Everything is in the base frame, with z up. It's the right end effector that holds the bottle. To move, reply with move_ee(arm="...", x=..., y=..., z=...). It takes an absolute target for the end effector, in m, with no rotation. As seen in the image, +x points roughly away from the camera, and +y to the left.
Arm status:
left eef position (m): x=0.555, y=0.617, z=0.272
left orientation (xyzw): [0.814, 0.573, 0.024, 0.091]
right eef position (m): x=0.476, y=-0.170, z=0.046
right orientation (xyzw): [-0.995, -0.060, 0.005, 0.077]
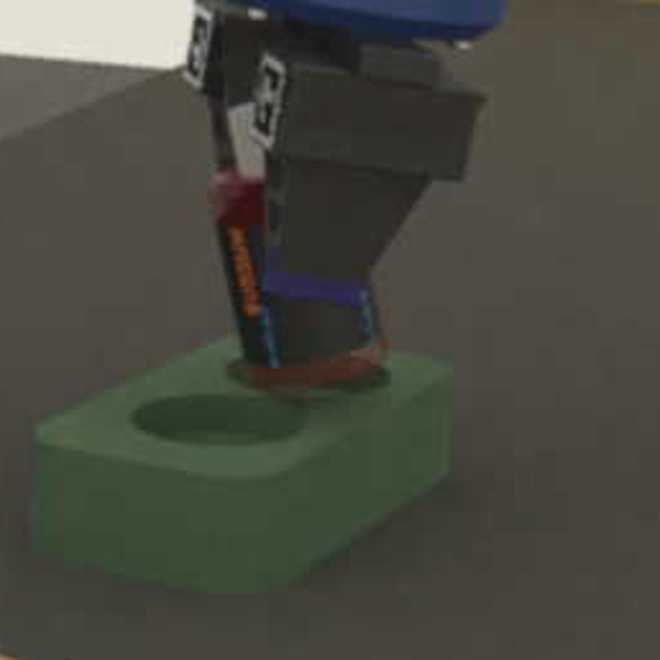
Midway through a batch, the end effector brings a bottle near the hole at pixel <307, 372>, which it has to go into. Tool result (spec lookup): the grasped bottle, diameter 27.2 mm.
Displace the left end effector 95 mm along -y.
move_ee(arm="left", x=0.555, y=0.522, z=0.272)
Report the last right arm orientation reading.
[-0.995, -0.060, 0.005, 0.077]
